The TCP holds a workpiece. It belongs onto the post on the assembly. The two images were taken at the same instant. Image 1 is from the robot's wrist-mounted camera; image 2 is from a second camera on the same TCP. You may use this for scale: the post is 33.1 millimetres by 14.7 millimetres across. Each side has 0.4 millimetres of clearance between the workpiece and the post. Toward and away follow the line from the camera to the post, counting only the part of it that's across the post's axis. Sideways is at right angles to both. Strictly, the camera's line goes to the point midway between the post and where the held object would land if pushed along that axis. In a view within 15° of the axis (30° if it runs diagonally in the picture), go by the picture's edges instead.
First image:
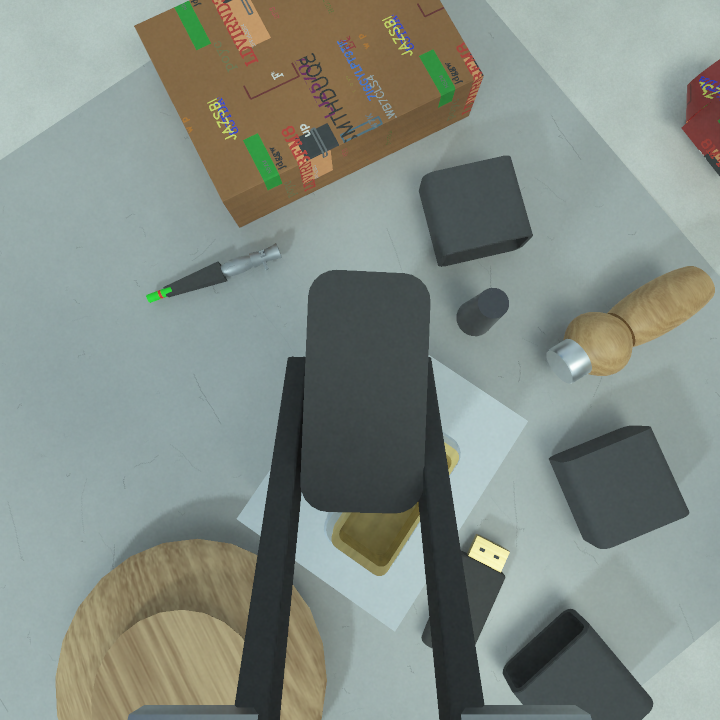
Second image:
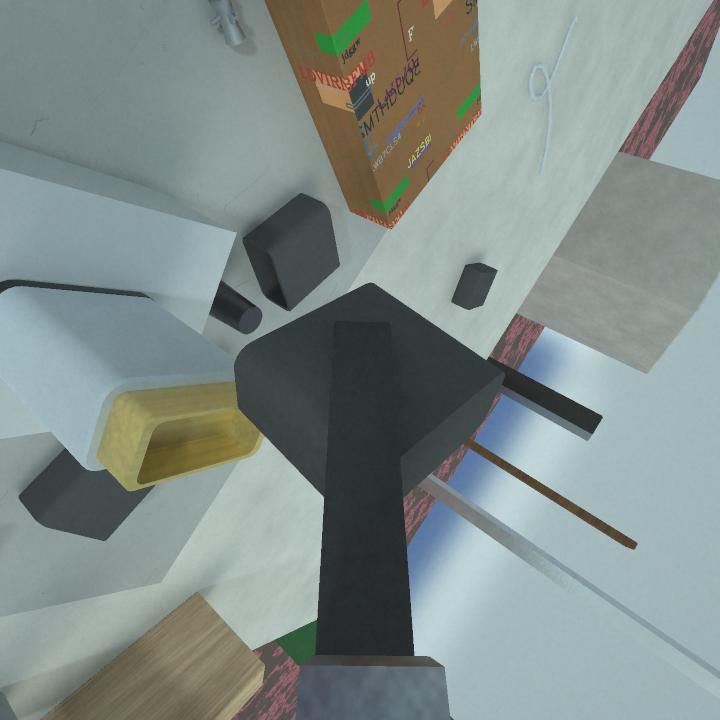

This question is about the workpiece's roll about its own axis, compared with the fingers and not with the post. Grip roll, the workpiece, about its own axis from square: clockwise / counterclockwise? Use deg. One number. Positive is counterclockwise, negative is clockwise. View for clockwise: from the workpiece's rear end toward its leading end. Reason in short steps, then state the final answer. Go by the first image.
Across its leading end, its midline runs from (352, 465) to (358, 299)
Square in the fingers, that would run from (355, 465) to (355, 299)
So it's rolled about 2° clockwise
Answer: -2

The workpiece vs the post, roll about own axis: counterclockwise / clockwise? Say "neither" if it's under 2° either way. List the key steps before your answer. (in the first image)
Across its leading end, its midline runs from (352, 465) to (358, 299)
Matched to the post, that would run from (308, 451) to (401, 313)
So it's rolled about 32° counterclockwise
Answer: Counterclockwise

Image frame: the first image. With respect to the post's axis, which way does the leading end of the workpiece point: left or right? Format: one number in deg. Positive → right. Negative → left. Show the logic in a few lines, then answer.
Leading end at (355, 382)
30 mm back along its center line: (364, 390)
If it were straight, that would be at (353, 371)
The difference has a component of 10.3 px right
At about 6.07 px/mm, that's 10.3 / 6.07 = 1.7 mm
Its rear end leans asin(1.7 / 30) = 3° that way, so its leading end points left
Answer: -3

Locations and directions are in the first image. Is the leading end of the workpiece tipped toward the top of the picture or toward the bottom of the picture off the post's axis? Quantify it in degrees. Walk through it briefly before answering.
Leading end at (355, 382)
30 mm back along its center line: (364, 390)
If it were straight, that would be at (353, 371)
The difference has a component of 18.5 px toward the bottom of the picture
At about 6.06 px/mm, that's 18.5 / 6.06 = 3.1 mm
Its rear end leans asin(3.1 / 30) = 6° that way, so its leading end points toward the top of the picture
Answer: 6° up

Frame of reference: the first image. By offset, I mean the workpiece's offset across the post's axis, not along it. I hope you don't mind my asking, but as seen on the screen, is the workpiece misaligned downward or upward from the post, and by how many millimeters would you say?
Upward, 25.9 mm

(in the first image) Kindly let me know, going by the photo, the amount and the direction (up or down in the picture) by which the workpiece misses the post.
Up, 25.9 mm
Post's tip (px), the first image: (395, 497)
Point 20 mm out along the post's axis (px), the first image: (403, 517)
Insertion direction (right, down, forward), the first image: [0.00, 0.11, 0.99]
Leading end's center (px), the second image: (311, 344)
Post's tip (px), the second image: (211, 440)
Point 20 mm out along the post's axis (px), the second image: (283, 501)
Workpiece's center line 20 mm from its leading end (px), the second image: (379, 401)
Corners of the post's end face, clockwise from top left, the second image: (146, 420), (279, 399), (256, 454), (122, 494)
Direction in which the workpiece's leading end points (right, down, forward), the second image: [-0.70, -0.56, 0.45]
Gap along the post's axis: 2.4 mm
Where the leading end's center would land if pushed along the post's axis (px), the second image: (303, 339)
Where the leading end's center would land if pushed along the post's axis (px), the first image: (355, 382)

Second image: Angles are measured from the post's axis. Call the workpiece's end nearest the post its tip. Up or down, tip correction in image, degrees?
Down 7°

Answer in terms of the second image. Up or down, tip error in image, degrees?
Up 7°

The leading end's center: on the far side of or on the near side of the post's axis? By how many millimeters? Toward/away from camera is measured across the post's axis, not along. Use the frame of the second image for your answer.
4.4 mm to the far side
